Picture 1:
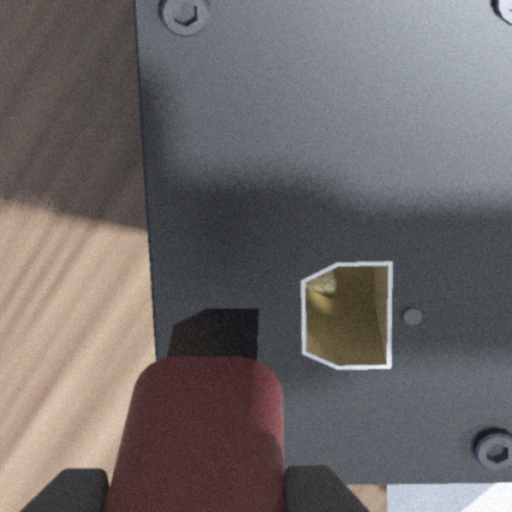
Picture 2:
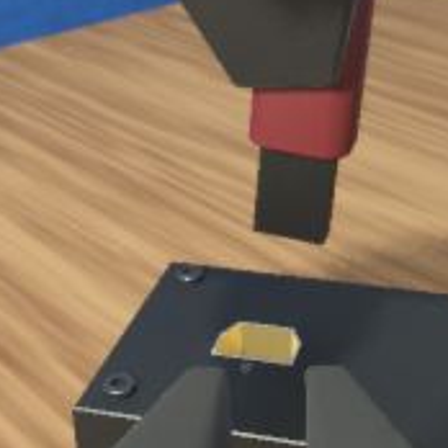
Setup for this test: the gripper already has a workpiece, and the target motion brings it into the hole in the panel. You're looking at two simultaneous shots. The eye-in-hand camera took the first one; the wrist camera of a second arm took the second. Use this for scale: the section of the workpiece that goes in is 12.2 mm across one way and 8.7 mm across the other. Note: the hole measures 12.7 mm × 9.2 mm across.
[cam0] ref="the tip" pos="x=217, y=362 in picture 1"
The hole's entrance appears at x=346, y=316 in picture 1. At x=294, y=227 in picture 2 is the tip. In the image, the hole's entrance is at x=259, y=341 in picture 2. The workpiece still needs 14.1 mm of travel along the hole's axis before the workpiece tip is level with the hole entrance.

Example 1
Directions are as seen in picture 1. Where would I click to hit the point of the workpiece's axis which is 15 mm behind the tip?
x=209, y=433
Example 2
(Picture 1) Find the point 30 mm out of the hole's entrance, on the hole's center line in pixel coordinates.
x=369, y=476
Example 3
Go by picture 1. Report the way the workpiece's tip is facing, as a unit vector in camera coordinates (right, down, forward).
[0.06, -0.28, 0.96]
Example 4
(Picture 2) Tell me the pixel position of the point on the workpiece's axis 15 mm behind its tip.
x=302, y=147
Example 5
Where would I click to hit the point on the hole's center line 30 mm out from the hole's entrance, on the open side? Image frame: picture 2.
x=255, y=176
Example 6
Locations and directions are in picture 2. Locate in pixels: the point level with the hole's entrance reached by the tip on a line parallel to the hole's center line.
x=294, y=298
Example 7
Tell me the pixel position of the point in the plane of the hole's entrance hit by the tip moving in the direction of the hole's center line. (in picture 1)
x=220, y=298
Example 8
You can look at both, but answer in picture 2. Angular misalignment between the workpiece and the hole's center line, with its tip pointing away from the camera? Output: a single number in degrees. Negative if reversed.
1
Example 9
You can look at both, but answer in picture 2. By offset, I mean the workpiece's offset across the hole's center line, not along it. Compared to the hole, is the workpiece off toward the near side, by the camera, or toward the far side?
Toward the far side, 13.1 mm.
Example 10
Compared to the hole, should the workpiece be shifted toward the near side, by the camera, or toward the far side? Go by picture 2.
Toward the near side, 13.1 mm.
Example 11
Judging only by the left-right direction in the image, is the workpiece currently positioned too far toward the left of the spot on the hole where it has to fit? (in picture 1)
Yes
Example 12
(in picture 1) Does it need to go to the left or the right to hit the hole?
right
